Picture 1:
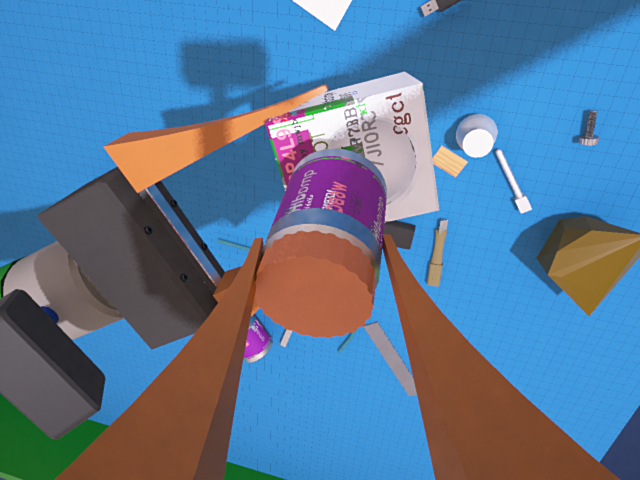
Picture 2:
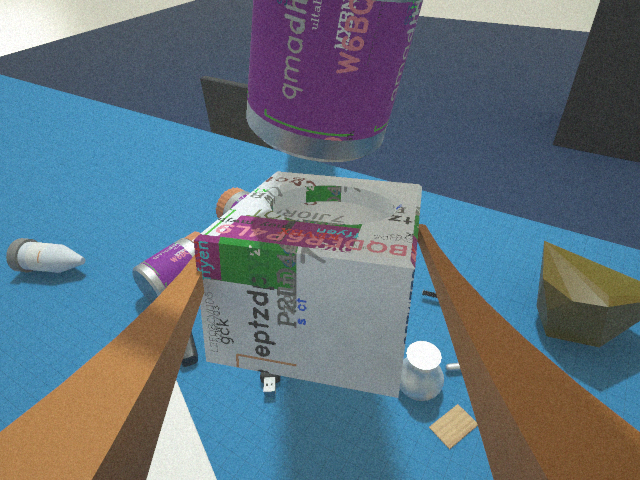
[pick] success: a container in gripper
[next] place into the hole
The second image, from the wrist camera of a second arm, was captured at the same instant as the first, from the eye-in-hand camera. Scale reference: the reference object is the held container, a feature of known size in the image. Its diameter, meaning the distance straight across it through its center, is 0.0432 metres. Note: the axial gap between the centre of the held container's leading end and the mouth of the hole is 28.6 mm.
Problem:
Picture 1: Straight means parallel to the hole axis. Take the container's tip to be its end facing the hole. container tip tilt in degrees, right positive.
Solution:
13
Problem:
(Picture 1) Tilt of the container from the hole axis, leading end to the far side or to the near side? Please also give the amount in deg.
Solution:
Near side, 12 degrees
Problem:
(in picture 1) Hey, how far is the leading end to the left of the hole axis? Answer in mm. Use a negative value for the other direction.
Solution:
16.9
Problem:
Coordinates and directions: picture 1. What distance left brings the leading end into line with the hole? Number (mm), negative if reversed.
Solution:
-16.9
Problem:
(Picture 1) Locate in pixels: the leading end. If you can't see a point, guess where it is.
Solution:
[338, 189]
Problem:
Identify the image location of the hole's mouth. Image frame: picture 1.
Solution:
[370, 167]
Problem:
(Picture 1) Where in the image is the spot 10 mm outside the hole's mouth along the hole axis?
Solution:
[372, 173]
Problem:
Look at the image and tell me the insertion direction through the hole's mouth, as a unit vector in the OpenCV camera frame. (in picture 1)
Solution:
[-0.01, -0.46, 0.89]
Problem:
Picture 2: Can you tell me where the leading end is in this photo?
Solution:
[315, 129]
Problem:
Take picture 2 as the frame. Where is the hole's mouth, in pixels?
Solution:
[332, 199]
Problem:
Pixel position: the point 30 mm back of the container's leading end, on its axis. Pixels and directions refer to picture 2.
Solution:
[332, 28]
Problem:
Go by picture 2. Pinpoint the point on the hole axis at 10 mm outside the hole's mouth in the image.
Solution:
[333, 173]
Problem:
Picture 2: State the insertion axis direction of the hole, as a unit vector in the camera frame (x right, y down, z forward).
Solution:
[-0.02, 0.91, 0.42]
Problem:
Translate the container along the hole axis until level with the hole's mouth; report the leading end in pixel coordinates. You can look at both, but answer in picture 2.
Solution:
[313, 213]
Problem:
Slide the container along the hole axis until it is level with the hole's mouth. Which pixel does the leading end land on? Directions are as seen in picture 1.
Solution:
[335, 169]
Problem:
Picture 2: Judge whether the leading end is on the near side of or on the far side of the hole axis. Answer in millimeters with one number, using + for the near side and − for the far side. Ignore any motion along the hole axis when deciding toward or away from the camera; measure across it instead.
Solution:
15.9
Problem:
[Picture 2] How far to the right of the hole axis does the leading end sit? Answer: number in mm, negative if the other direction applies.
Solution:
-6.8
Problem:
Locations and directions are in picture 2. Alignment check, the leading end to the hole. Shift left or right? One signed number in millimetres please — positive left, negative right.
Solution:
-6.8
